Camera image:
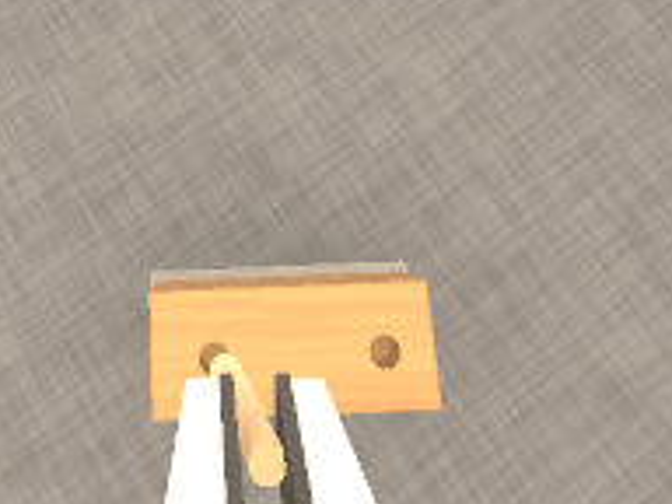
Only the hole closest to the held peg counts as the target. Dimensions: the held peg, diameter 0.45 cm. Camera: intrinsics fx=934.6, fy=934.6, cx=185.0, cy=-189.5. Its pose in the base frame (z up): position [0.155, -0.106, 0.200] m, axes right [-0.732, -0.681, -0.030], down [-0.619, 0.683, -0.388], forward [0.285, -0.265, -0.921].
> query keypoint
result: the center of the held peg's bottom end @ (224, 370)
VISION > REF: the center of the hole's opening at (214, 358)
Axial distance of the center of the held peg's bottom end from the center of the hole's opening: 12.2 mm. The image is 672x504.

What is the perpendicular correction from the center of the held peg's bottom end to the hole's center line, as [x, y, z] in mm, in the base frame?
[1.1, 1.1, 0.0]
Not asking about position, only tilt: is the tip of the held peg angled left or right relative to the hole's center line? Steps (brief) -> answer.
Tip at (224, 370)
30 mm back along its center line: (263, 453)
If it were straight, that would be at (226, 412)
The difference has a component of 35.7 px right
At about 8.55 px/mm, that's 35.7 / 8.55 = 4.2 mm
Its tail end leans asin(4.2 / 30) = 8° that way, so its tip points left
Final answer: left
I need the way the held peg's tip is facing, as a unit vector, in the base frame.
[0.20, -0.01, -0.98]
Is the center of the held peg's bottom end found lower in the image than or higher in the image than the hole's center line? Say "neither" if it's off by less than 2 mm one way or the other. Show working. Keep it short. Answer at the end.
Tip at (224, 370), hole at (214, 358)
Gap along the axis ≈ 12.2 mm
Pushed straight in, it lands at (224, 358)
Its miss has a component of 0.6 px up in the image
Scale that way ≈ 7.21 px/mm
Offset = 0.6 / 7.21 = 0.1 mm
Final answer: neither
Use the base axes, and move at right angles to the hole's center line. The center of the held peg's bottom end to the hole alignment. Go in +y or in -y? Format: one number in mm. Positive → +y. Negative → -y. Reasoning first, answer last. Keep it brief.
Move right ≈ -1.5 mm, along [-0.73, -0.68, 0.00]
Move down in the image ≈ 0.1 mm, along [-0.68, 0.73, 0.00]
y: -1.5 × -0.68 + 0.1 × 0.73 = 1.1 mm
Final answer: +1.1
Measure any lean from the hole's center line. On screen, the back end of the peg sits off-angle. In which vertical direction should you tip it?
Up
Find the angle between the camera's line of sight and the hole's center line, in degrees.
8°
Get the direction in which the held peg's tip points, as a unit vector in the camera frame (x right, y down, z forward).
[-0.11, 0.25, 0.96]
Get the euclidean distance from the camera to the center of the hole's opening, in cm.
17.3 cm
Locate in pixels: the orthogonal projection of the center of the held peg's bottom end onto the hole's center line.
(214, 371)
